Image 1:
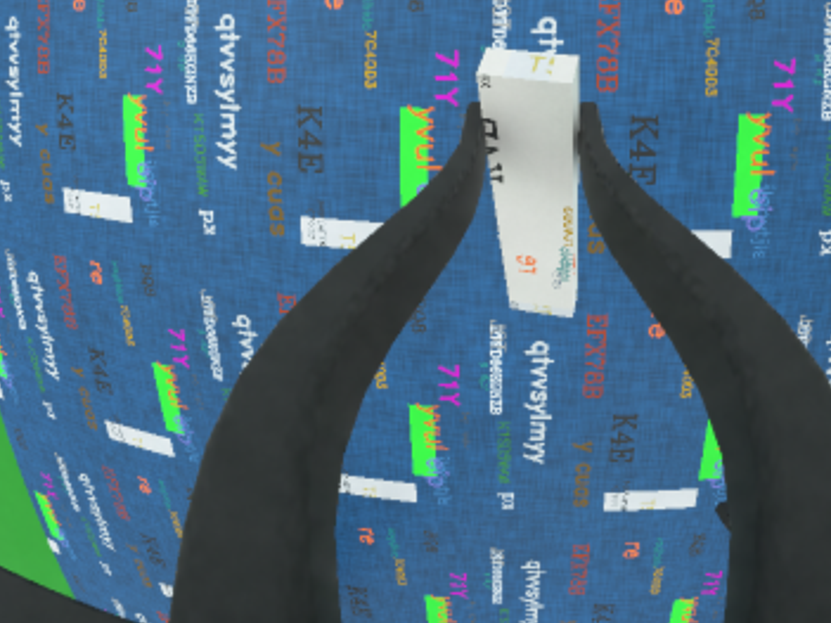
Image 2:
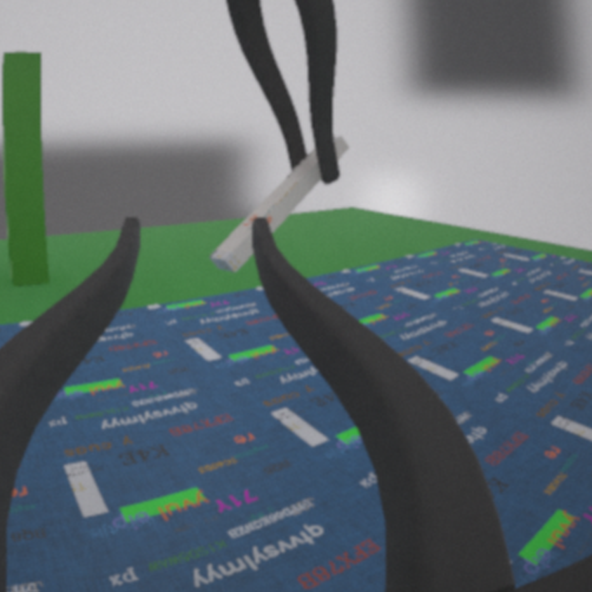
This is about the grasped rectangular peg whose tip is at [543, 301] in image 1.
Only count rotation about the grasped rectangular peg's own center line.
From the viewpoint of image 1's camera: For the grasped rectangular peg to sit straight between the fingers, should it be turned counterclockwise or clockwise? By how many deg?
counterclockwise, 12 deg
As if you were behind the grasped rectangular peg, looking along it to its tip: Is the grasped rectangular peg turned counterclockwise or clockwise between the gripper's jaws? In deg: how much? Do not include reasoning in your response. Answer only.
clockwise, 12 deg
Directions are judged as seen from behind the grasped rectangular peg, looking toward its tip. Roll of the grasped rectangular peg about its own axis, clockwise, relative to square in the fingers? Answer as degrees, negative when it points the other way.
12
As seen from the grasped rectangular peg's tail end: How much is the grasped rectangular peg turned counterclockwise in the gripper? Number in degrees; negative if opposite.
-12
